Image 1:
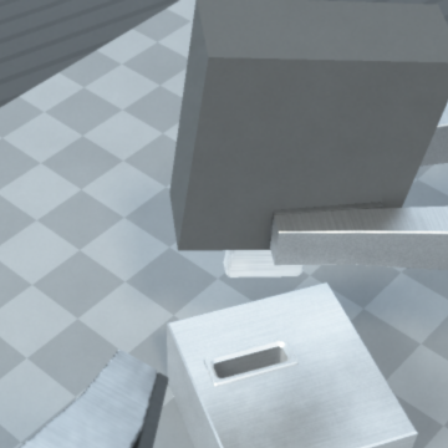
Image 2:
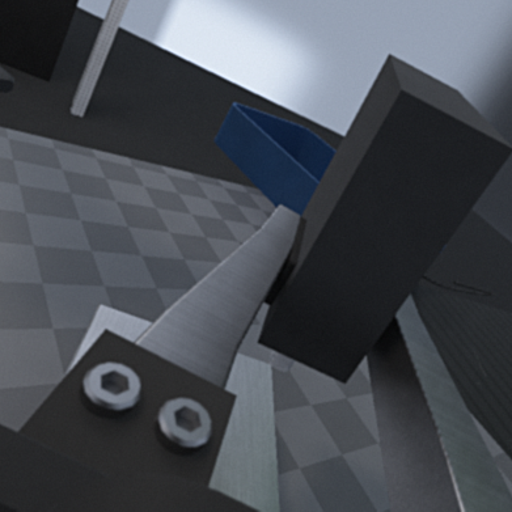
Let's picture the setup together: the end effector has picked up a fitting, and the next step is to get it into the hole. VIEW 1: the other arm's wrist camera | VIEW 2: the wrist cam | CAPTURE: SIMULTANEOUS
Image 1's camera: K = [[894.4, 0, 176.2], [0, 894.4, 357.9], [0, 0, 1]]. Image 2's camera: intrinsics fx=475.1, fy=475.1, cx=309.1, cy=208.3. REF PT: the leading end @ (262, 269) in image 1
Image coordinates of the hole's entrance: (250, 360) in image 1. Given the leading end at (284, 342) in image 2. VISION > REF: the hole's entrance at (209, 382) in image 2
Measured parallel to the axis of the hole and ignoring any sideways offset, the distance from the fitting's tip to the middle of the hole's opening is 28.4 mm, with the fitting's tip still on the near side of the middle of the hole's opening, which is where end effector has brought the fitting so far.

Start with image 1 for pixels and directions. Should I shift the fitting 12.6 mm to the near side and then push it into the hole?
Not yet. Tilt the fitting's upper end 6.3 degrees left, pivoting on its leading end. Twist it 12.3 degrees counterclockwise, as seen from its upper end. Then make that move, and guide it straight in.

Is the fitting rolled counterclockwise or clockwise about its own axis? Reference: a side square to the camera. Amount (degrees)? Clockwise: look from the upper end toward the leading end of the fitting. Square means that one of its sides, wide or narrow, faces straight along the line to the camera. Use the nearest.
21.1 degrees counterclockwise

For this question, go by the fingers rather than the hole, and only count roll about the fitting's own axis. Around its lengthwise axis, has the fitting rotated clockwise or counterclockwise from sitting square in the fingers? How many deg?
0.2 degrees counterclockwise
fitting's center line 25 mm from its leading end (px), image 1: (278, 209)
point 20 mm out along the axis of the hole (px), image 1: (255, 318)
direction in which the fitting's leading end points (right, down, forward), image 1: [-0.11, 0.57, 0.81]
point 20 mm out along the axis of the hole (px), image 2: (237, 336)
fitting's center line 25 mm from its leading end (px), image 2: (322, 279)
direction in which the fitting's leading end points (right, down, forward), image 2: [-0.44, 0.80, 0.41]
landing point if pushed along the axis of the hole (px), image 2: (240, 407)
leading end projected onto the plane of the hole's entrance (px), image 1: (255, 329)

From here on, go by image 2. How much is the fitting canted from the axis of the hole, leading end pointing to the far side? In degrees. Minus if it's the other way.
+6.1

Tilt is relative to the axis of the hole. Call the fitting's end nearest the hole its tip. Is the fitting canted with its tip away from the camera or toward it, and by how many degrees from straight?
Tip away from the camera, 6.1°
